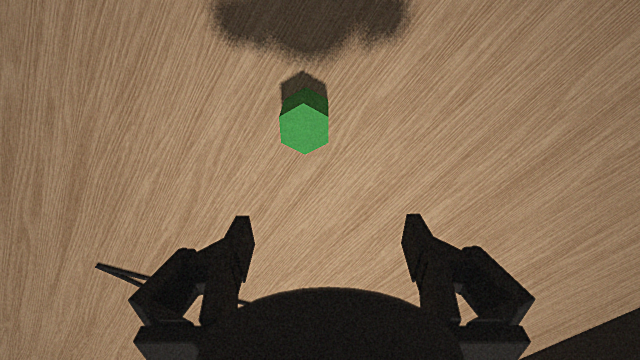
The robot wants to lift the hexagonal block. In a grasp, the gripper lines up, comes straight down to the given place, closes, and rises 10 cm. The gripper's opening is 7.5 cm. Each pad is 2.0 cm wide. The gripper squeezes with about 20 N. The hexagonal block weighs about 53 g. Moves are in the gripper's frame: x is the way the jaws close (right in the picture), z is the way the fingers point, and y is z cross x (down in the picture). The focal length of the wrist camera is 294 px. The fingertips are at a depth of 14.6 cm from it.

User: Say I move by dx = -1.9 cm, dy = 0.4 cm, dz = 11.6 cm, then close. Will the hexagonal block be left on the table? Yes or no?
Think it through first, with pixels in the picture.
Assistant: Open fingertips: [258, 134] and [348, 133]
Their height above the table: 4.5 cm
Way in: clear.
Between the pads: nothing. They close 0.4 cm short of it.
Answer: Yes

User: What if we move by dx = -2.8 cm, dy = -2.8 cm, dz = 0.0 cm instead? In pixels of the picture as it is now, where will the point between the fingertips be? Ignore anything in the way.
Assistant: [262, 183]

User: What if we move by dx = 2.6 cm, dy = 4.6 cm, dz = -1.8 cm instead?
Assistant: [376, 315]
